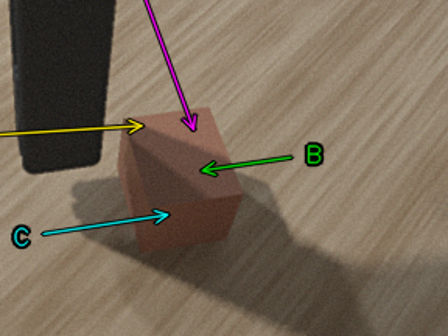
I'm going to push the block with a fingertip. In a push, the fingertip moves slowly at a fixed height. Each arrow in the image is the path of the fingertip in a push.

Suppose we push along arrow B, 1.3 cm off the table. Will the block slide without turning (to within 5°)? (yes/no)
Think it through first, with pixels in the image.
The push goes from (291, 157) to (202, 170).
In the image, it goes mostly left.
The center of mass is at (175, 179). Projected to the push's height, it's at (176, 174).
The push's line passes through the center of mass.
Pushing left, through the center of mass, slides it with almost no turn.
Answer: yes
